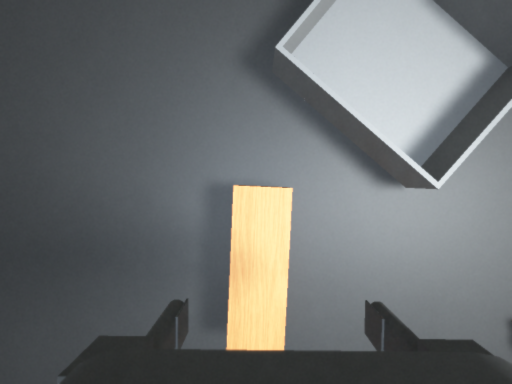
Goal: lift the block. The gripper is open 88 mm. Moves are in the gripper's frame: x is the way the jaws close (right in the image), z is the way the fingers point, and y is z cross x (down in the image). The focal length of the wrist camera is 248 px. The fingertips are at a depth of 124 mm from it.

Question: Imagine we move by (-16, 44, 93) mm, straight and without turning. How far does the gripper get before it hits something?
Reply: All the way
